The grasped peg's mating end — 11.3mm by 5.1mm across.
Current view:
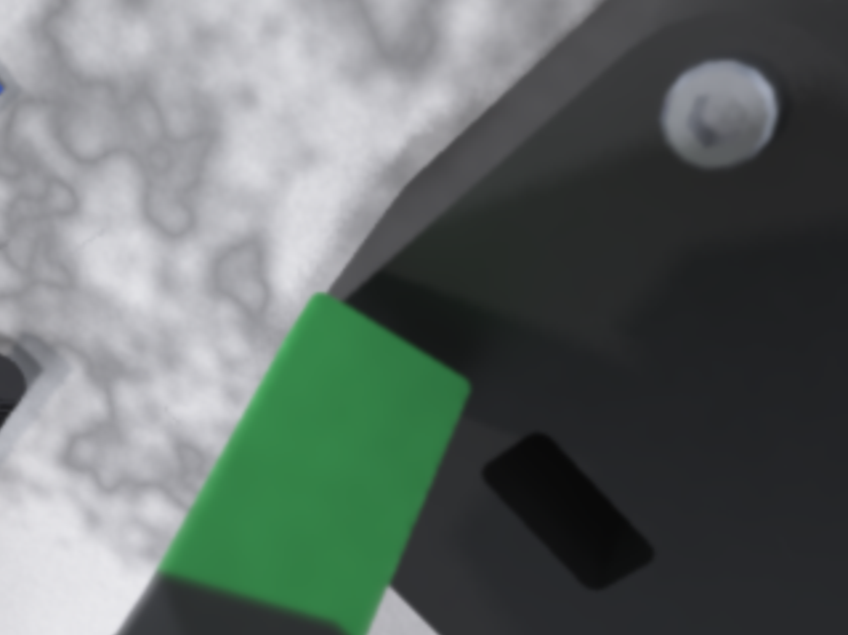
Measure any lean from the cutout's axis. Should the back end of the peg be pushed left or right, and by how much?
Left, 4°
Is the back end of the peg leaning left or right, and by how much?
Right, 4°
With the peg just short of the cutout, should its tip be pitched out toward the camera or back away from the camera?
Back away from the camera
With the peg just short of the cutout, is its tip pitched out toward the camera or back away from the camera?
Out toward the camera
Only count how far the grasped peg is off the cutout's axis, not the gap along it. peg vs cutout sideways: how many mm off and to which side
15.1 mm, left
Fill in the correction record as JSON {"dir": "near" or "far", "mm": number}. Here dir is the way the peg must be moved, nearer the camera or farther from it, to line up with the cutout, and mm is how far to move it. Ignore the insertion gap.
{"dir": "far", "mm": 6.1}
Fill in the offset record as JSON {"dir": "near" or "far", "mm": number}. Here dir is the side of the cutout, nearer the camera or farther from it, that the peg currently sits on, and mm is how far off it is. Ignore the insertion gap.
{"dir": "near", "mm": 6.1}
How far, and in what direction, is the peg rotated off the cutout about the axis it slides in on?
14 degrees counterclockwise
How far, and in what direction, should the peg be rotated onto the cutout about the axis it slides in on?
14 degrees clockwise
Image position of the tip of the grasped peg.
[377, 362]
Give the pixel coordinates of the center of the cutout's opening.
[567, 513]
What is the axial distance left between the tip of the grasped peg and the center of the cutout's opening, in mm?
3.3 mm
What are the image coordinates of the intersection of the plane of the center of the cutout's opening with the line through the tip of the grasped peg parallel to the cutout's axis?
[393, 337]
